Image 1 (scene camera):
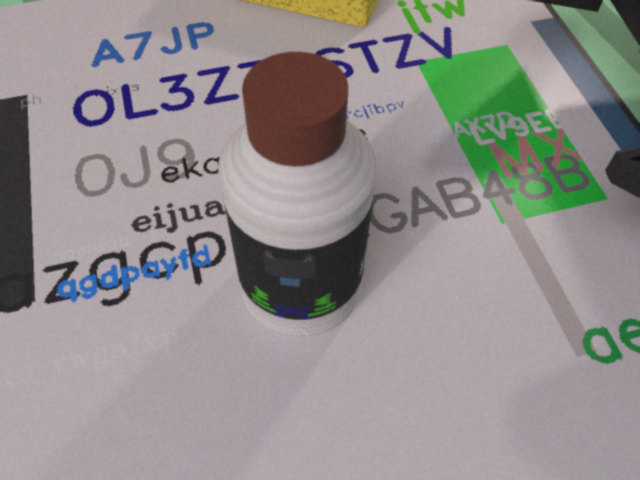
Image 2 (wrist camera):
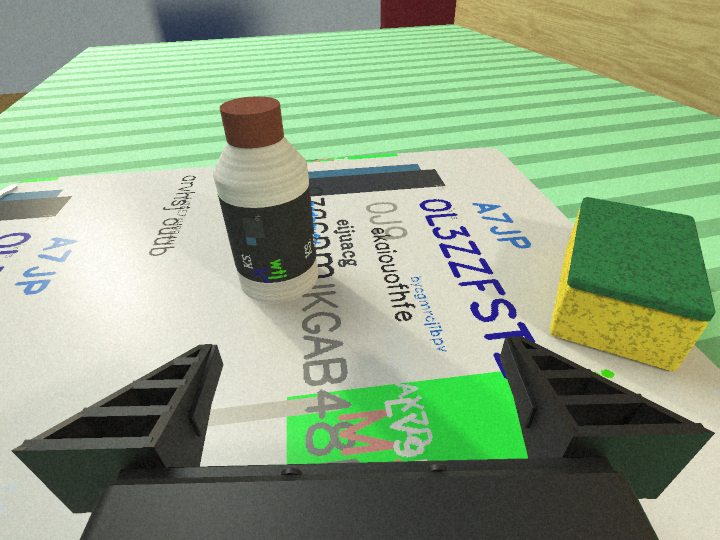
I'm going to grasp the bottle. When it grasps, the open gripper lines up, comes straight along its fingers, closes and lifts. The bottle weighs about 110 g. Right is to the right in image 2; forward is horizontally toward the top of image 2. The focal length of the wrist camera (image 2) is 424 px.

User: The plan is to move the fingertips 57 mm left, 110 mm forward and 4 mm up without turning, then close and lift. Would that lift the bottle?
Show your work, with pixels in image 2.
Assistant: Open fingertips: [166, 194] and [343, 189]
Their height above the table: 57 mm
Way in: clear.
The fingers overlap it by 26 mm from their tips.
Width at the pads: 47 mm
Once gripped, the pads press on it head-on.
Weight: about 110 g
Center of mass: [268, 214]
The pads can hold that.
Answer: Yes.

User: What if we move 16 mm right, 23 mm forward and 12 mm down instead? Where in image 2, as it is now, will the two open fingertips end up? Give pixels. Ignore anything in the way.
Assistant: [280, 329] and [519, 324]

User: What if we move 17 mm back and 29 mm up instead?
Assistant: [180, 330] and [538, 321]

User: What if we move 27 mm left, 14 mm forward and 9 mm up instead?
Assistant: [149, 308] and [420, 302]

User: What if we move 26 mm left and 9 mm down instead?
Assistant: [154, 371] and [425, 364]
